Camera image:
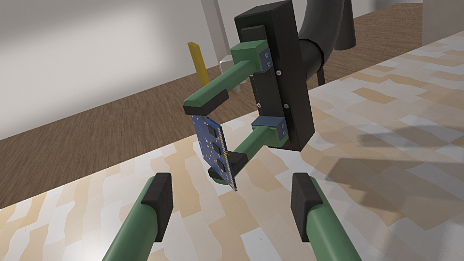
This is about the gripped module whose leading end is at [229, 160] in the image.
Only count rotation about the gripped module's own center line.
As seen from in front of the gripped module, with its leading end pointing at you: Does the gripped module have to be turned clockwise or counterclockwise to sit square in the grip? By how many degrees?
counterclockwise, 4°

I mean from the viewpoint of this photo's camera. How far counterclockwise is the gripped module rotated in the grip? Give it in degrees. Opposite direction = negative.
-4

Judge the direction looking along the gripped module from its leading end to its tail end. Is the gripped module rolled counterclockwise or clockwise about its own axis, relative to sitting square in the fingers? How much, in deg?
clockwise, 4°

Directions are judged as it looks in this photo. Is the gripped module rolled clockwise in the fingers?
yes
